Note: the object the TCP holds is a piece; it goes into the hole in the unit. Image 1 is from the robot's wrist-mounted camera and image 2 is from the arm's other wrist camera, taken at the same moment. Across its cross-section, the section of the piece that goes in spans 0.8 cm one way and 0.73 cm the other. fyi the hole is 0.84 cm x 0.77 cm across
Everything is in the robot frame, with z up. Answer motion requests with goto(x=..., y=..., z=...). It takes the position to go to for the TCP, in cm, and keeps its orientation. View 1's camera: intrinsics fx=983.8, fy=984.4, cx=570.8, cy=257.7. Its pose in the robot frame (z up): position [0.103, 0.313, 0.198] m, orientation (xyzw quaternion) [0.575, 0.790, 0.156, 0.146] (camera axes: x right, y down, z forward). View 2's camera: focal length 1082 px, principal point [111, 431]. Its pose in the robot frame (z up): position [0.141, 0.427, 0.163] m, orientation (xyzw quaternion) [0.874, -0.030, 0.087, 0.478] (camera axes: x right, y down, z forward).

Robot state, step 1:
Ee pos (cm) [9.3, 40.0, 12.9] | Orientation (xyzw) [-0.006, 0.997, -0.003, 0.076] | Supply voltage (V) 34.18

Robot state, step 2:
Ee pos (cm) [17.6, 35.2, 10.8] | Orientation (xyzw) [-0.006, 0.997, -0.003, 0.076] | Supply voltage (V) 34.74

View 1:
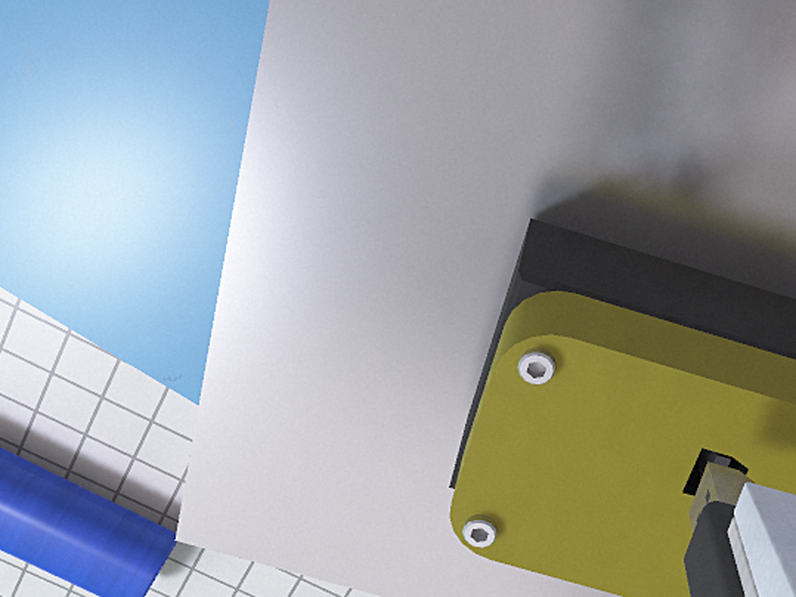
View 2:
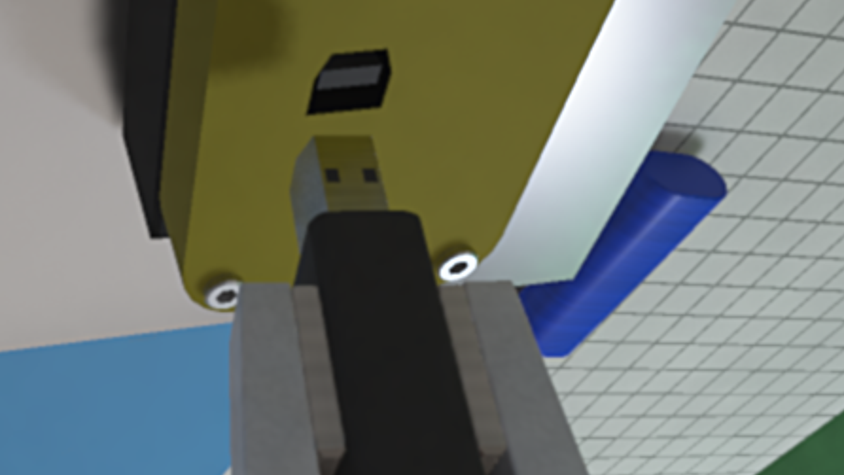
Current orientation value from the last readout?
[-0.006, 0.997, -0.003, 0.076]
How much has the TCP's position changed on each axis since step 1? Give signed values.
[8.3, -4.8, -2.1]
